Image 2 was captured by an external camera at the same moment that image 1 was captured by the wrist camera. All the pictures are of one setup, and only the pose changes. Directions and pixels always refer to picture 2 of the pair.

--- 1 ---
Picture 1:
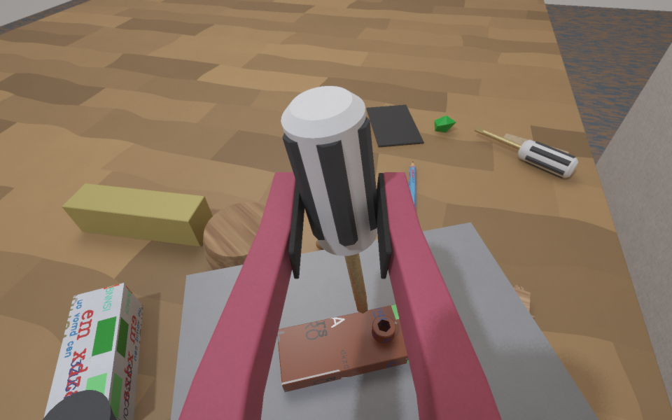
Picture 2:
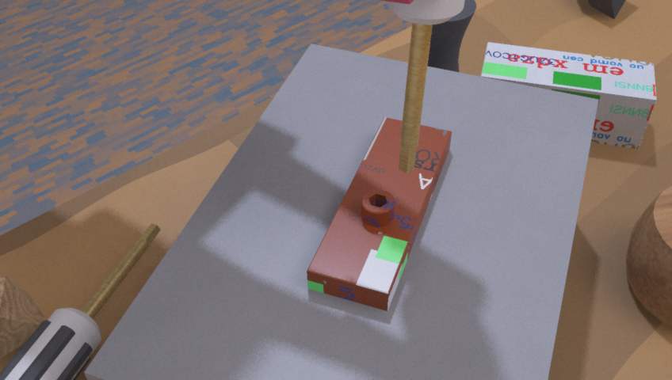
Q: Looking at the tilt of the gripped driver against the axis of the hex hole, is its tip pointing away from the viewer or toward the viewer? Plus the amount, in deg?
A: 7° toward

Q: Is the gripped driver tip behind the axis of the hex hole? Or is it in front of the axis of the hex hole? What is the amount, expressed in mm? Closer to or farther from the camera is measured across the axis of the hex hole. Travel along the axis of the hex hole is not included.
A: 7.2 mm behind

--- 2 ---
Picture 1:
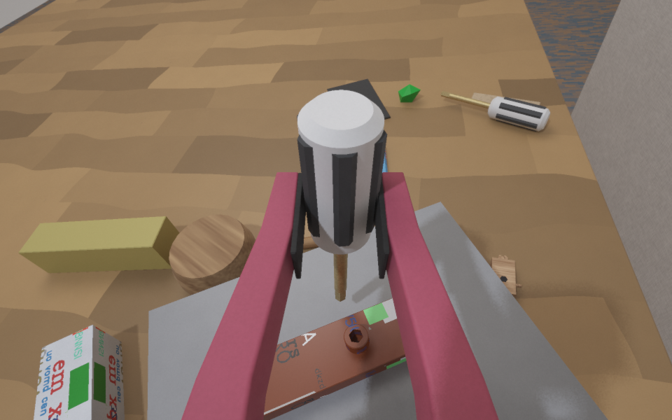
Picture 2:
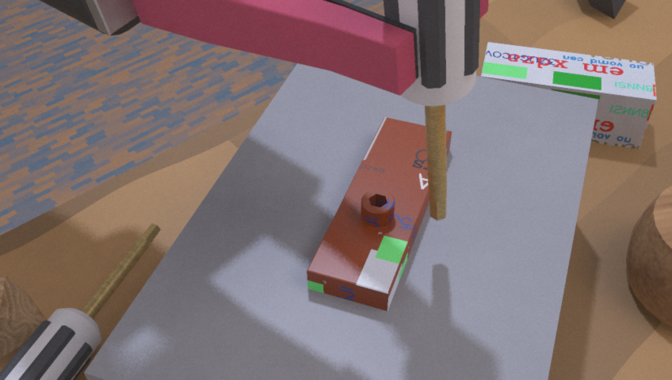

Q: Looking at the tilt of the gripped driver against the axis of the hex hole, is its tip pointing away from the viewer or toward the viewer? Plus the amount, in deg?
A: 5° away

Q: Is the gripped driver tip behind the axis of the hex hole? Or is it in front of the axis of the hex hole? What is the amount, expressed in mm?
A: 4.7 mm in front

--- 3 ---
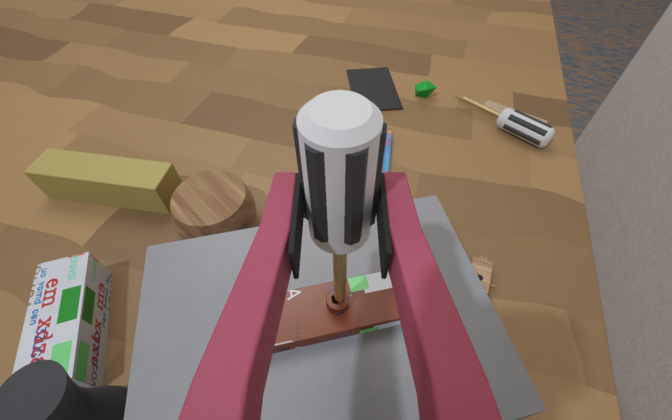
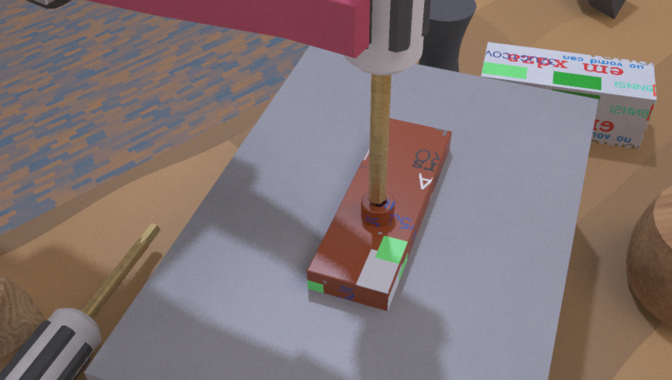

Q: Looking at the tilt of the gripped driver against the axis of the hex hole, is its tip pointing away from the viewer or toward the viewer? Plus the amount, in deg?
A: 0°

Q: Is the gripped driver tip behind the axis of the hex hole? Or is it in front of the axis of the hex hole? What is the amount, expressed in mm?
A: 1.2 mm in front

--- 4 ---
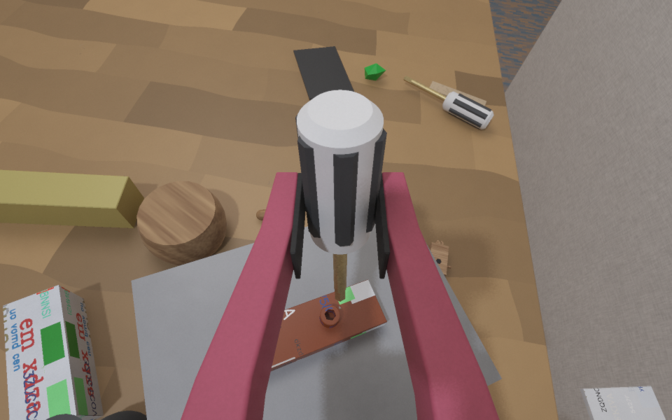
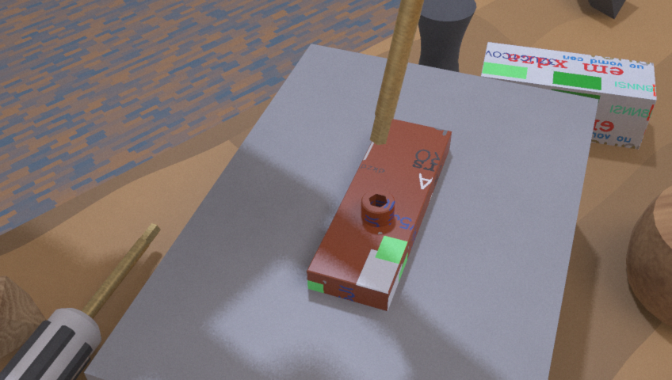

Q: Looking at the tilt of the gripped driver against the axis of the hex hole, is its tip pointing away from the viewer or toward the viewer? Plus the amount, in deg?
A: 1° away

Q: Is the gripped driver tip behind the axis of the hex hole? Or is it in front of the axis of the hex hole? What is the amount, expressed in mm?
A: 3.3 mm in front

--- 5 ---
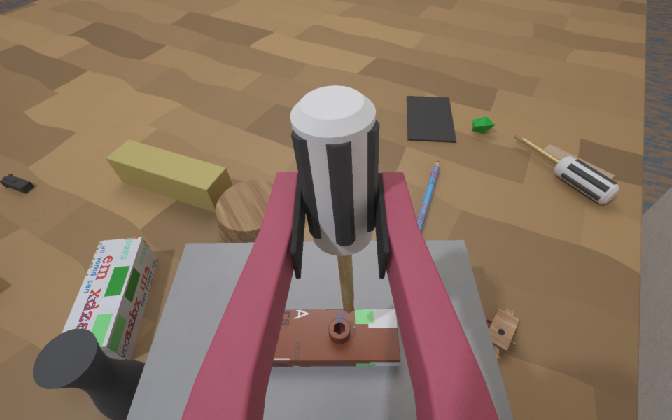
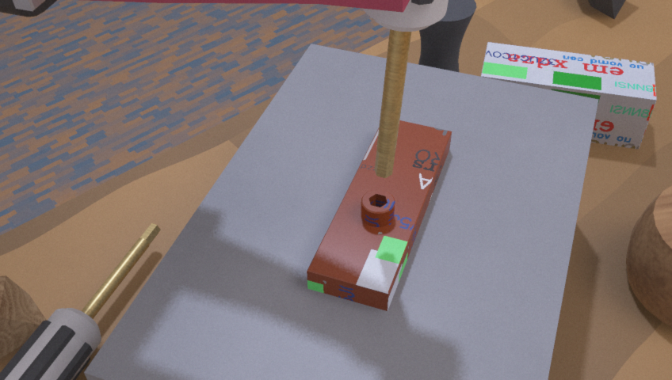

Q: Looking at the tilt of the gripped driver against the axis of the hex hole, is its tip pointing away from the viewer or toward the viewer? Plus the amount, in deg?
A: 1° toward

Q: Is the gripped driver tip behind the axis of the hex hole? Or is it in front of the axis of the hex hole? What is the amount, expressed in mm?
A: 5.6 mm in front

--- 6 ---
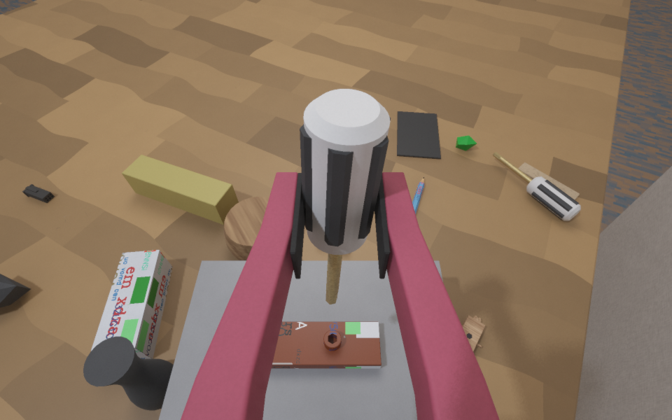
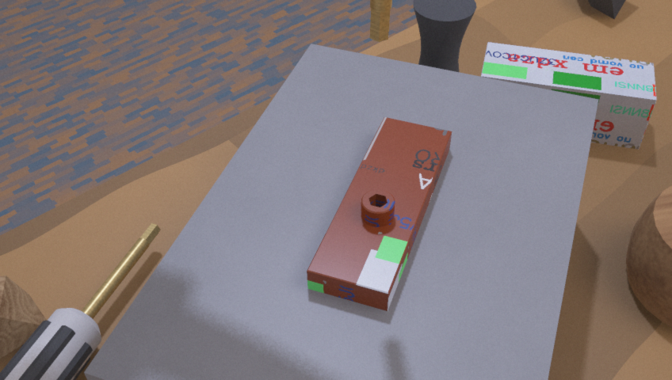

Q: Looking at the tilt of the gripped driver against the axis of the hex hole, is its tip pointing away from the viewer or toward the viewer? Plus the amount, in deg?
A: 4° away

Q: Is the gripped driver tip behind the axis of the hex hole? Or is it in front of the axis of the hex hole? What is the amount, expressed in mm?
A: 0.2 mm in front
